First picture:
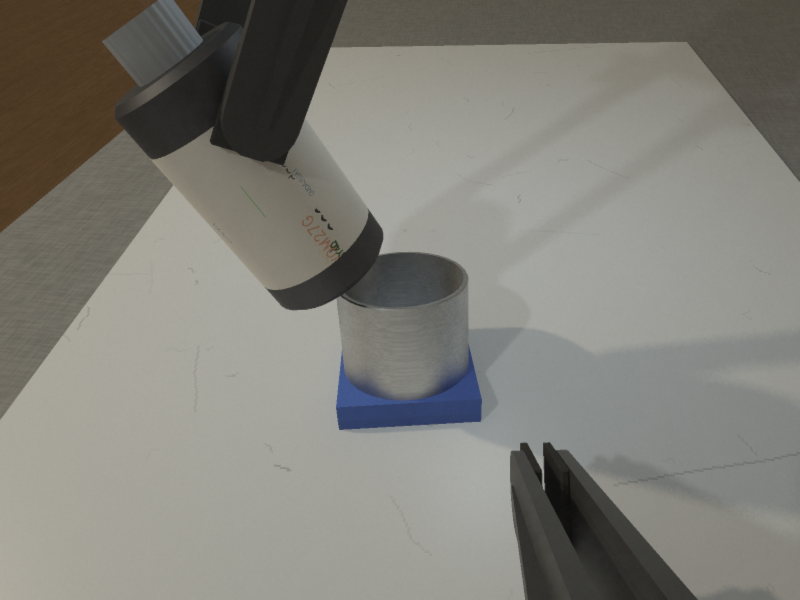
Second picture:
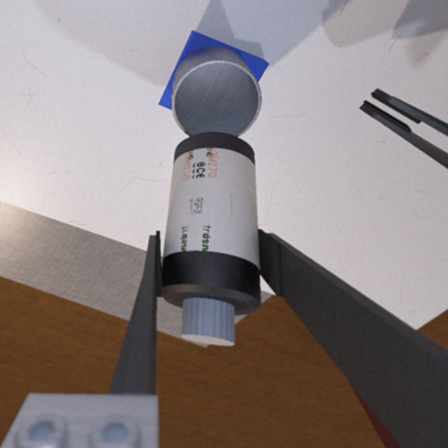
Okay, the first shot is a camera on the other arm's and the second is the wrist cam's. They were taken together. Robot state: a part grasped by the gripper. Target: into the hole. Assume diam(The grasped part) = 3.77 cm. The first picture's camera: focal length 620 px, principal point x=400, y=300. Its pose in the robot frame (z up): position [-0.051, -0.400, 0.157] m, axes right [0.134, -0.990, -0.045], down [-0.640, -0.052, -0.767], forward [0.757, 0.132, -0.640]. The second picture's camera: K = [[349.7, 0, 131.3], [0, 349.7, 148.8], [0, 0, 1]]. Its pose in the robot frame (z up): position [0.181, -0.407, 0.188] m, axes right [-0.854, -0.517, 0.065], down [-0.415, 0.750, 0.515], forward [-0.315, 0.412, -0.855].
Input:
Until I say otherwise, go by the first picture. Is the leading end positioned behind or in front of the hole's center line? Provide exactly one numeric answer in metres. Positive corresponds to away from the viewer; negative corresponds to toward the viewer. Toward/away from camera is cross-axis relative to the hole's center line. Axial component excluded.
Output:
-0.0076
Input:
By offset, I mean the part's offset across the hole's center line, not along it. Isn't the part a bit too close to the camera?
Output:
Yes
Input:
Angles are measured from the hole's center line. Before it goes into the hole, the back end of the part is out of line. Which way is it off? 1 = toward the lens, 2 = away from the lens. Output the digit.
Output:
1
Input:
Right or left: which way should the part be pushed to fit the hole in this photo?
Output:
It should be pushed to the right.
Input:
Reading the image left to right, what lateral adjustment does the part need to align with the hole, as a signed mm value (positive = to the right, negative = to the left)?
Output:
+20.7 mm
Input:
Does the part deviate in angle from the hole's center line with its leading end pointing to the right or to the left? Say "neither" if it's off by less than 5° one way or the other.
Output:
Right
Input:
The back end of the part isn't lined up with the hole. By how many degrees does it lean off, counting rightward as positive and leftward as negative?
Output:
-28.0°
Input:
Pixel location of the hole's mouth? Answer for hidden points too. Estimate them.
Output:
x=401, y=277
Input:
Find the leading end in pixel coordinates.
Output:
x=333, y=268
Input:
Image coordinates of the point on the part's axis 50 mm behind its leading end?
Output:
x=224, y=129
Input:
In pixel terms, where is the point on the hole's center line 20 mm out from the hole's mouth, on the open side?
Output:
x=398, y=218
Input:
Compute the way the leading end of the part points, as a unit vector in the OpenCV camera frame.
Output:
[0.50, 0.68, 0.53]
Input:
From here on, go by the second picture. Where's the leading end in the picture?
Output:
x=213, y=153
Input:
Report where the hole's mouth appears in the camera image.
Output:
x=215, y=104
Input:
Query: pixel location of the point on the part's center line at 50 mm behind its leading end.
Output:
x=210, y=254
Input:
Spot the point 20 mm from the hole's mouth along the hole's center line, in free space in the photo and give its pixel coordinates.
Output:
x=219, y=119
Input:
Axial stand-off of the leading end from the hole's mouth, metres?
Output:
0.0086 m
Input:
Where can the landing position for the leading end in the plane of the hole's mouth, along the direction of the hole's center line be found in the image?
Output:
x=212, y=145
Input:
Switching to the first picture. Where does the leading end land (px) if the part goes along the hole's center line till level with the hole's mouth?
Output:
x=336, y=293
